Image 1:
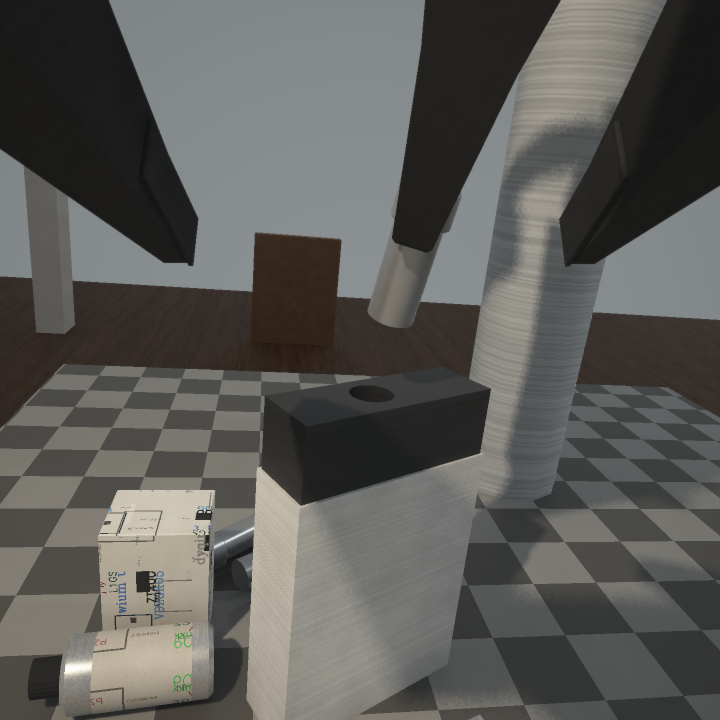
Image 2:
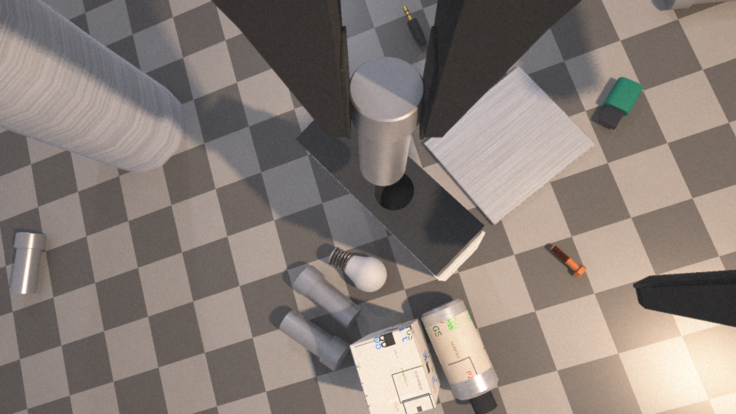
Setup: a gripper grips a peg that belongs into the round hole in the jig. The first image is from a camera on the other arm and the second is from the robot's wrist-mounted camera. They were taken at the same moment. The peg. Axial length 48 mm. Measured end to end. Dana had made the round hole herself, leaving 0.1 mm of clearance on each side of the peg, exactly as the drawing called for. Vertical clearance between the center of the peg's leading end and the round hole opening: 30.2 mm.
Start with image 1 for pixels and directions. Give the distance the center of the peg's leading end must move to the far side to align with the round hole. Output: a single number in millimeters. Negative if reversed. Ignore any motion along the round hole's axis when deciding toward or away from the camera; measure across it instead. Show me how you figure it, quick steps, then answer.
Image 1: bottom at [390, 316], round hole at [371, 393]
Image 2: bottom at [382, 164], round hole at [394, 190]
Let g be the gap along the axis, d the offset away from image 1's camera, and s the offset to the right in image 1
s ≈ 3.7 mm
In image 1 it looks 28.1 mm out along the axis: 0.93 g + 0.36 d = 28.1
In image 2 it looks 2.2 mm across the axis (right is positive): -0.87 d + 0.49 s = 2.2
Solving: g = 30.4 mm, d = -0.4 mm
Answer: 0.4

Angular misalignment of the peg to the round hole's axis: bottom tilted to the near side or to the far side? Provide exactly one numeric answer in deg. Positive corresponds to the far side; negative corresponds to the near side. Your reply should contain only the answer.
11

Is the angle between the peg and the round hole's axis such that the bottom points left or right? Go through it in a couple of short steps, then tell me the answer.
Bottom at [390, 316]
20 mm back along its center line: [406, 264]
If it were straight, that would be at [396, 259]
The difference has a component of 10.2 px right
At about 2.92 px/mm, that's 10.2 / 2.92 = 3.5 mm
Its tail end leans asin(3.5 / 20) = 10° that way, so its bottom points left
Answer: left

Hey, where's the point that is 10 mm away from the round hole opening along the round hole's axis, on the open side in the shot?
[374, 368]

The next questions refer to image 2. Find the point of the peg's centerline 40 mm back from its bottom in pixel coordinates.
[385, 103]

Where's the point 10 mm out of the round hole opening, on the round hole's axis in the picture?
[390, 185]

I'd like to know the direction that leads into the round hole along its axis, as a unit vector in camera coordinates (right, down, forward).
[0.18, 0.14, 0.97]

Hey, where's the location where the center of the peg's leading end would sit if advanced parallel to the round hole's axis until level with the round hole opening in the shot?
[394, 181]

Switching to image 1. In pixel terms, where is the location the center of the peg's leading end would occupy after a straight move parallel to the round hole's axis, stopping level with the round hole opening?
[381, 395]
